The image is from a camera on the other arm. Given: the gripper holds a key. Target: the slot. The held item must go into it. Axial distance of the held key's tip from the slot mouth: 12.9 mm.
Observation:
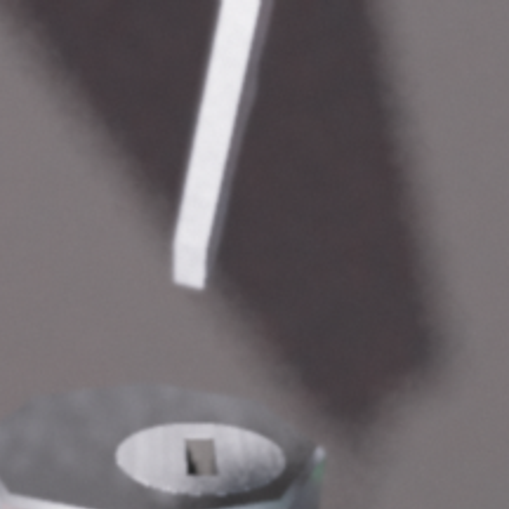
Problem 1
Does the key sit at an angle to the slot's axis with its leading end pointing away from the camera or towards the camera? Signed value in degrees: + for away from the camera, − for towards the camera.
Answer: -3
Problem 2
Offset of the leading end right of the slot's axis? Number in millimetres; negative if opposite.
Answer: -1
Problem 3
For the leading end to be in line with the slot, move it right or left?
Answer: Right
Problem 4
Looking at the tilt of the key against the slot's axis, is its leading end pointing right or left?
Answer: Left
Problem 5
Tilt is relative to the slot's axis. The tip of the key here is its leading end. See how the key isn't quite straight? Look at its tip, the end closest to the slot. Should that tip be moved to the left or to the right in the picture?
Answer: Right
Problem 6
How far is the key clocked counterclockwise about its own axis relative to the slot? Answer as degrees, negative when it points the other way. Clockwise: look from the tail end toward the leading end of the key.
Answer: -15
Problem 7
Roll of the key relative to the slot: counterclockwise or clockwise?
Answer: Clockwise
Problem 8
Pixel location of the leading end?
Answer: (192, 281)
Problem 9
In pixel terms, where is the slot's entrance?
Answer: (200, 456)
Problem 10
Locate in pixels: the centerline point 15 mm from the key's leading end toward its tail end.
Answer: (241, 50)
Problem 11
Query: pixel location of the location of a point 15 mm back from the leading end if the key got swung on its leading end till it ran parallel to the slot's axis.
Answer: (202, 46)
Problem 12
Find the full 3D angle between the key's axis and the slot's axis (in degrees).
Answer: 10 degrees
